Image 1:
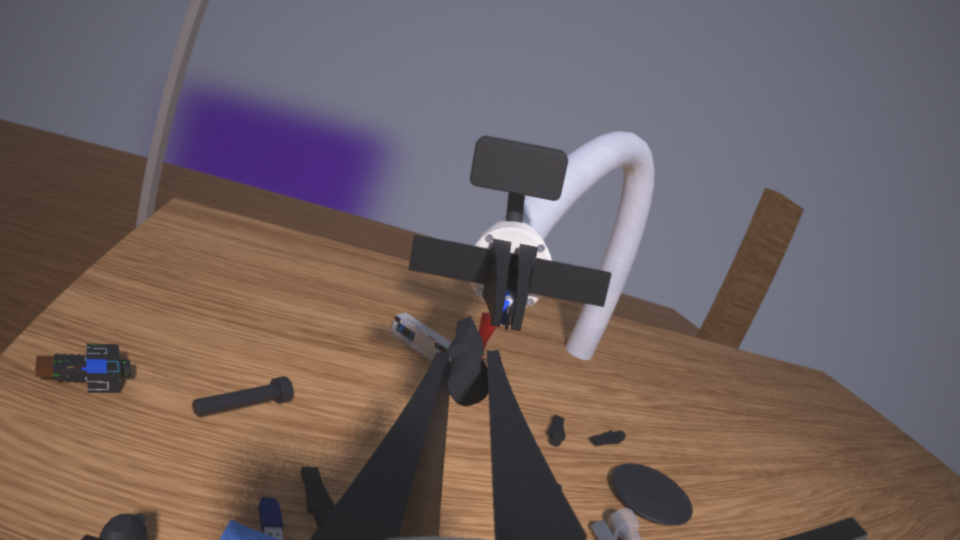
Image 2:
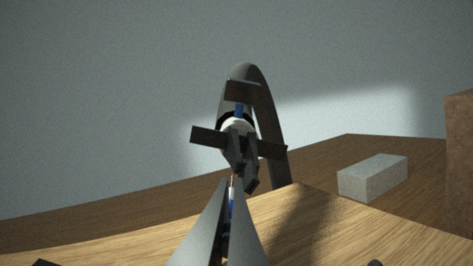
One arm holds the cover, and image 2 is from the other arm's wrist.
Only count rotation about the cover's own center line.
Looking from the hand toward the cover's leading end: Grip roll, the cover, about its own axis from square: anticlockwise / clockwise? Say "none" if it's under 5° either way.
Anticlockwise
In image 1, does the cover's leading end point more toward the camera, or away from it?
Away
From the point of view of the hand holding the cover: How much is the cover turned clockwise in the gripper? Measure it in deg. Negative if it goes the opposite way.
-22
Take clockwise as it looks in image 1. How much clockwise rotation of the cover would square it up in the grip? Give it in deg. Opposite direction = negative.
22
